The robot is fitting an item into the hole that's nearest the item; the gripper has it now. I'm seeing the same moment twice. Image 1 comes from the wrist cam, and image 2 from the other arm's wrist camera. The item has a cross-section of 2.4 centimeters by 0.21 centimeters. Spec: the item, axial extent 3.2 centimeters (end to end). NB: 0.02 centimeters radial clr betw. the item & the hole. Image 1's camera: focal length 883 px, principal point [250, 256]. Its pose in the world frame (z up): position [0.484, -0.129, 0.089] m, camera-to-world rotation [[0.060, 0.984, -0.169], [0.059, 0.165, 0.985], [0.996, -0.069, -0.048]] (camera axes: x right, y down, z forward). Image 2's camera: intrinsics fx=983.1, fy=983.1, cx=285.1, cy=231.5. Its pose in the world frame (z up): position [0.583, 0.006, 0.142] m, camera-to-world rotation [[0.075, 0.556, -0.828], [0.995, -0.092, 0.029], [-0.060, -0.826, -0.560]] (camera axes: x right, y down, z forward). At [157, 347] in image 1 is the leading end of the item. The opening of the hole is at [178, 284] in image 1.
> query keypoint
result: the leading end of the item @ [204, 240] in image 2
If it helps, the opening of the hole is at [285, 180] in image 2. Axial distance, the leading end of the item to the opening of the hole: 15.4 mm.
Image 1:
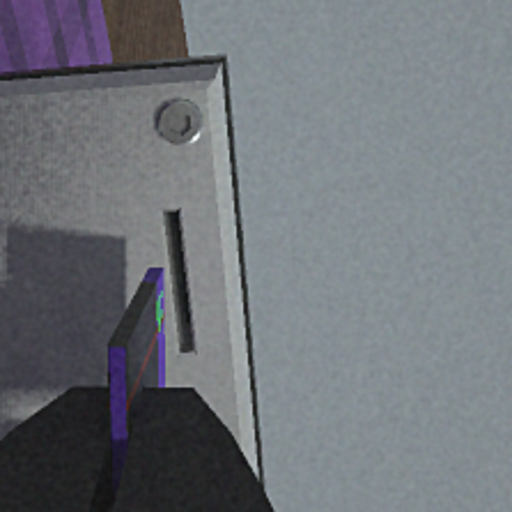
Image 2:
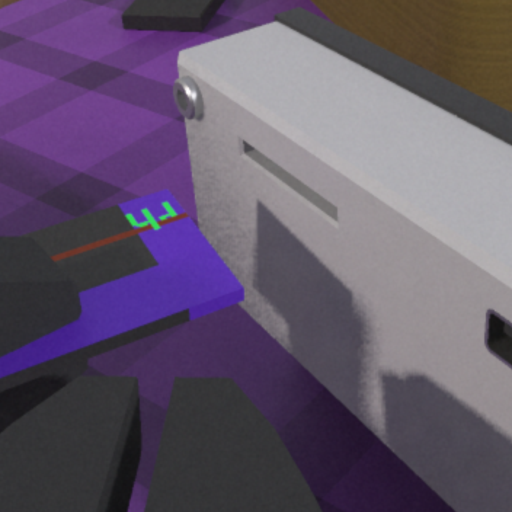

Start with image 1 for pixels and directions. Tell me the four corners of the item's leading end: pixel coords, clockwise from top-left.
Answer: [149, 266], [164, 267], [166, 423], [152, 423]

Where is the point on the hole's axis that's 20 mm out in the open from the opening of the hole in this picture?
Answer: [164, 337]

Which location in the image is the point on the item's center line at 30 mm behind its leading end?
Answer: [122, 440]

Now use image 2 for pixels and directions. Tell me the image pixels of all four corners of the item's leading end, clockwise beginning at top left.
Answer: [168, 188], [244, 287], [245, 299], [169, 200]

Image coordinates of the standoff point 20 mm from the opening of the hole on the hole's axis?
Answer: [159, 229]

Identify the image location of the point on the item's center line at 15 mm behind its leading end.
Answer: [97, 277]

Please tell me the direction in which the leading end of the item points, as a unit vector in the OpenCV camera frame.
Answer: [0.88, -0.31, 0.36]

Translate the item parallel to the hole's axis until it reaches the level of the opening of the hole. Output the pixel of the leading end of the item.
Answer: [299, 202]

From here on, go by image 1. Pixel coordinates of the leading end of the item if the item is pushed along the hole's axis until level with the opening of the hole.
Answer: [169, 306]

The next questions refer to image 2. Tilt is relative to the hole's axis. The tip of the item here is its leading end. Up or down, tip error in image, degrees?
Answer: Down 3°

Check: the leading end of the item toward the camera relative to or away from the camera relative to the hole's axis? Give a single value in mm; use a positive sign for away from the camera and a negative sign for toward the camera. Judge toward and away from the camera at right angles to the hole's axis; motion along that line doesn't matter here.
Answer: -1.7

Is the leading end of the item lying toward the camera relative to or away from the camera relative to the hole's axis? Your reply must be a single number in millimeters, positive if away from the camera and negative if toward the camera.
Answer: -1.7

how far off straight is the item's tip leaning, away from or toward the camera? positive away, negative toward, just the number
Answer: -4°

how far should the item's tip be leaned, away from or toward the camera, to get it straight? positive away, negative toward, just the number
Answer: +4°

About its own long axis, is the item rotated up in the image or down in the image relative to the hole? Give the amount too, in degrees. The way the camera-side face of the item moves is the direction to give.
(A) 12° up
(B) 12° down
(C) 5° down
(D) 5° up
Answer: C

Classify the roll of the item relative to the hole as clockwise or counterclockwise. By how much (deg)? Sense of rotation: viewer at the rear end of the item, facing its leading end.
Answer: Clockwise, 5°
